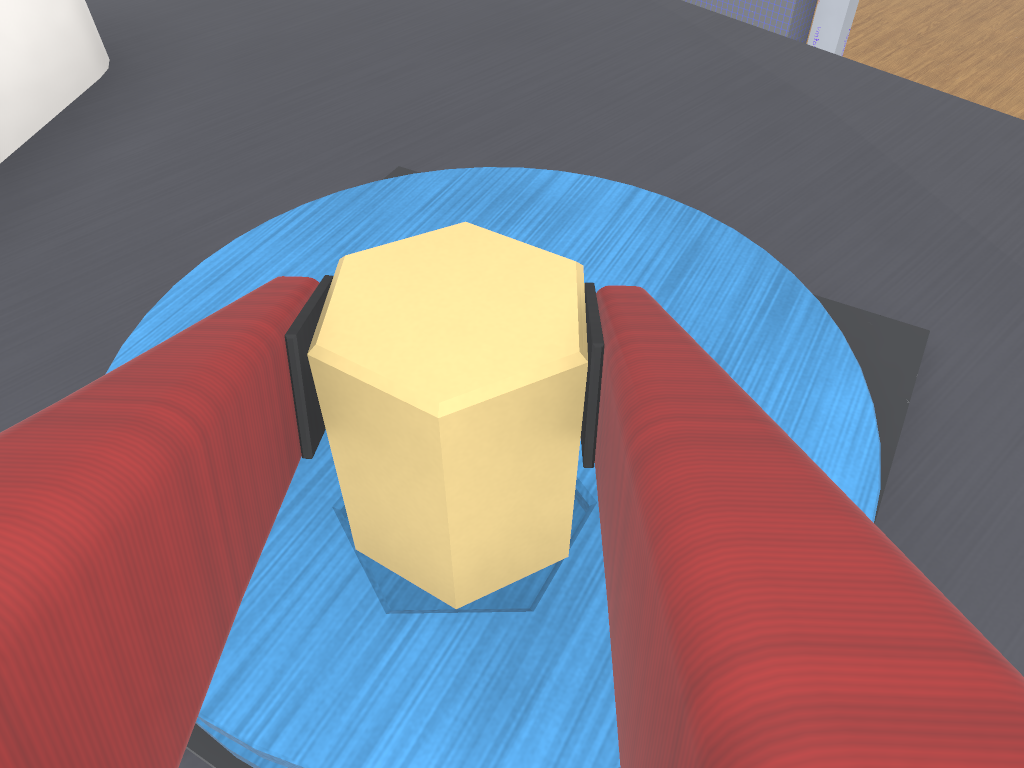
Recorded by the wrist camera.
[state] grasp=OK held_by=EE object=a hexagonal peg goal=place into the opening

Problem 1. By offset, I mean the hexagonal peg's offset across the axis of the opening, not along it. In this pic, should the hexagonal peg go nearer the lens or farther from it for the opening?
Farther

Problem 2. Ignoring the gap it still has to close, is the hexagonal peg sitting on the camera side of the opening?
Yes

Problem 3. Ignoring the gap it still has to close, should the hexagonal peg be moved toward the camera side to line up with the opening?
No

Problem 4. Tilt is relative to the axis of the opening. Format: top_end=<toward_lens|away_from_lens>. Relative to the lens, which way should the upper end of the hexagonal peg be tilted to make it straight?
top_end=toward_lens

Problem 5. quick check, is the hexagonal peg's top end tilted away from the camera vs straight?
yes

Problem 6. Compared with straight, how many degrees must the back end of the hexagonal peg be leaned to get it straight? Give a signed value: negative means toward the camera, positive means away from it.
-2°

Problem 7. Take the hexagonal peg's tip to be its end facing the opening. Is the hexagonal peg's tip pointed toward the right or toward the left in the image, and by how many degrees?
Toward the left, 2°
